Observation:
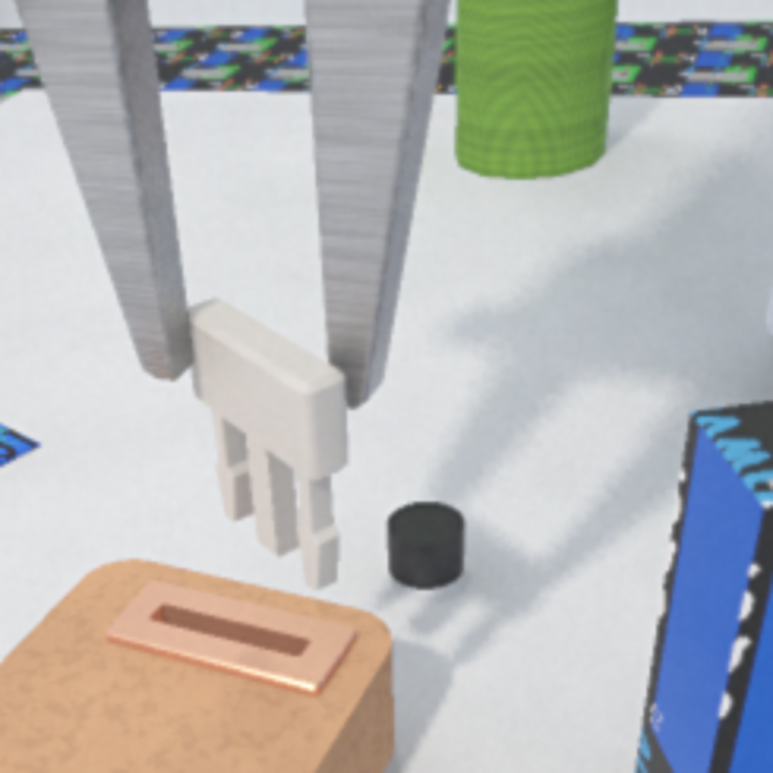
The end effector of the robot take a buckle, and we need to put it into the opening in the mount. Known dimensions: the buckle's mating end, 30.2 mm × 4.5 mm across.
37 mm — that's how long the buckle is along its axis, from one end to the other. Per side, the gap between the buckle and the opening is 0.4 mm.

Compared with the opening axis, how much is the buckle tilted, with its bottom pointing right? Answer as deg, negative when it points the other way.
0
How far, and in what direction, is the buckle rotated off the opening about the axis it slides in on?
31 degrees clockwise
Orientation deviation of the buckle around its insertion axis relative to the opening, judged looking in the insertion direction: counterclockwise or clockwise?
clockwise
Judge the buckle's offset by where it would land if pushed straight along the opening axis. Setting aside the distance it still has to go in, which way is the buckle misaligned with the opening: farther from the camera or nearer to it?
Nearer
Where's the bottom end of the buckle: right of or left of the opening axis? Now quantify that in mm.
right, 10.2 mm
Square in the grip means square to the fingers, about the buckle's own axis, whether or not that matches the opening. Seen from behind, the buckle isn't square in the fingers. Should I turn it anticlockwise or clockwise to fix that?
anticlockwise
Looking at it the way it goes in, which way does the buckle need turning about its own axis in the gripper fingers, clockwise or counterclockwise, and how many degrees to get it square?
31° counterclockwise
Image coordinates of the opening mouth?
[228, 629]
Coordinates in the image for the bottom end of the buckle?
[279, 546]
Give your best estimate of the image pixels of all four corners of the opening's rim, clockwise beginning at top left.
[161, 603], [312, 639], [300, 658], [147, 619]
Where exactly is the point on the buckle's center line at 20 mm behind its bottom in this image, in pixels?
[268, 439]
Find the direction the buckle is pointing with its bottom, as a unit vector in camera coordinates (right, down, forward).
[0.11, 0.76, 0.64]
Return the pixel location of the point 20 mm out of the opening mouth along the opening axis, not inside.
[216, 538]
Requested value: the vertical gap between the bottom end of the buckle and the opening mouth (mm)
22.9 mm
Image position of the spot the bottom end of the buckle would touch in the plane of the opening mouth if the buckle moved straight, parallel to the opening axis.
[289, 653]
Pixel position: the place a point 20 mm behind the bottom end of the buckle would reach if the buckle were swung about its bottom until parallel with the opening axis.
[268, 438]
